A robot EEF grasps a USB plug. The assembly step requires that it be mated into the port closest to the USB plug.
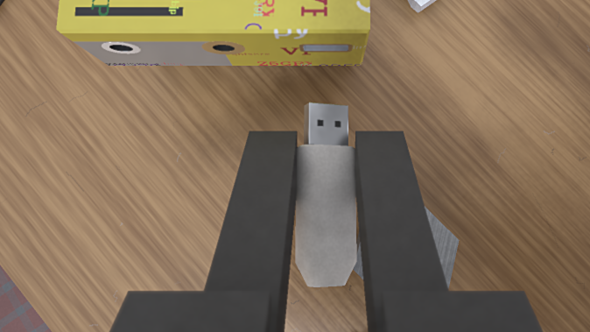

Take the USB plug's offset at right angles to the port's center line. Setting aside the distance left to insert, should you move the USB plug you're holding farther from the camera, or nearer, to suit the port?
Nearer
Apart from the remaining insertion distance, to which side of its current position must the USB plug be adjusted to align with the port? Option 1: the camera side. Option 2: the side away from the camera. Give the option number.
1
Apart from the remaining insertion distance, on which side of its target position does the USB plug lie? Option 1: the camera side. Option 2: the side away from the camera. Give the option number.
2
